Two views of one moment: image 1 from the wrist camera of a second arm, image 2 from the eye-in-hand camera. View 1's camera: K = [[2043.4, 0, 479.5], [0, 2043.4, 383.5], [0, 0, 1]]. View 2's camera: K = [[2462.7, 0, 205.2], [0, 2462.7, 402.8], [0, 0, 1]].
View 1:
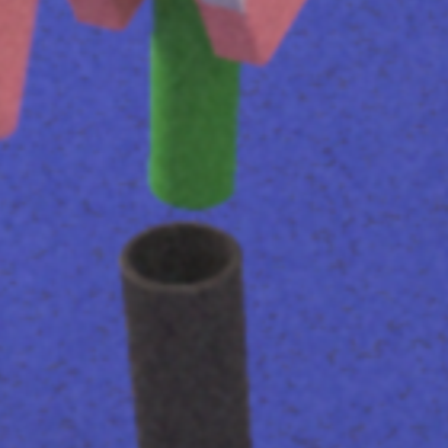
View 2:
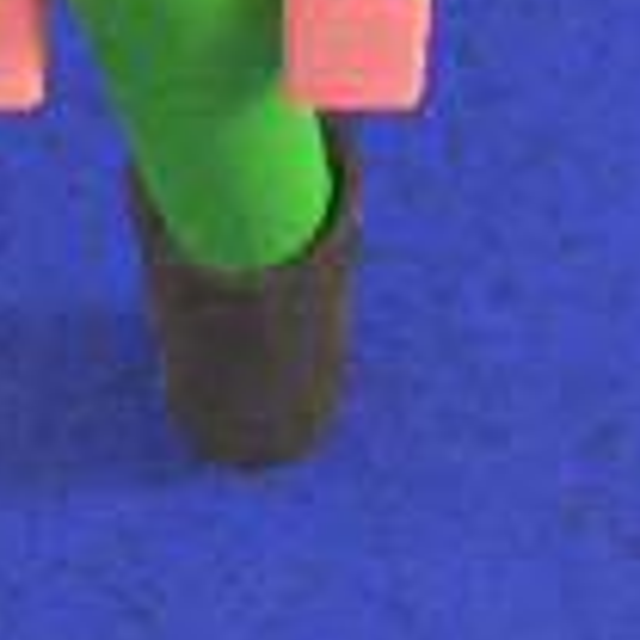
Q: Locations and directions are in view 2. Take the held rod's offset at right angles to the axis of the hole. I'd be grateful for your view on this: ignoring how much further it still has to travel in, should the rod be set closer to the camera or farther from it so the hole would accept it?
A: farther
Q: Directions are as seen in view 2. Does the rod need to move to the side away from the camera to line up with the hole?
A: Yes
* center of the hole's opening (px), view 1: [180, 254]
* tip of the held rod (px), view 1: [192, 187]
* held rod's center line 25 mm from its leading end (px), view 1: [197, 21]
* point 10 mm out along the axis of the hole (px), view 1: [175, 190]
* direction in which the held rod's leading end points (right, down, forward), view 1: [-0.12, 0.74, 0.66]
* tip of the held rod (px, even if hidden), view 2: [243, 191]
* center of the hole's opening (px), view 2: [243, 175]
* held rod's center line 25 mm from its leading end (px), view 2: [195, 39]
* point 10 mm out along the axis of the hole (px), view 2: [240, 121]
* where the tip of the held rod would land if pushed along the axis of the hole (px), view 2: [245, 232]
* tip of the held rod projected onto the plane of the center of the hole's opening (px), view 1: [195, 237]
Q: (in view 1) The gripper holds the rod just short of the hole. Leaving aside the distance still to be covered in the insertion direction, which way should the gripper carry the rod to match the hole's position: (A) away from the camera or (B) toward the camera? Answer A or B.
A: B
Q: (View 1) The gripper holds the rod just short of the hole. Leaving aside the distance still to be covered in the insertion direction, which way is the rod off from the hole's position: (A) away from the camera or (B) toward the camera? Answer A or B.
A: A
